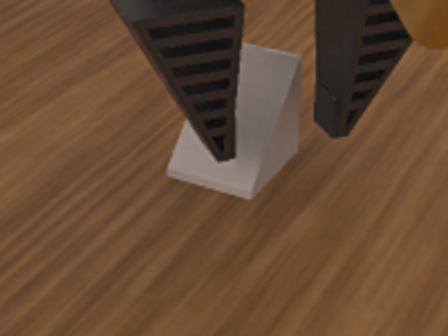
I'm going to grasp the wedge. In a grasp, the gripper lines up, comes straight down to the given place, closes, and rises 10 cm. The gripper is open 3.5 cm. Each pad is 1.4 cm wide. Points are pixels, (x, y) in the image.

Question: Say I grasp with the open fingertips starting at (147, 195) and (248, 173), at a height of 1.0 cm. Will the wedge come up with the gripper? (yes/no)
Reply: no
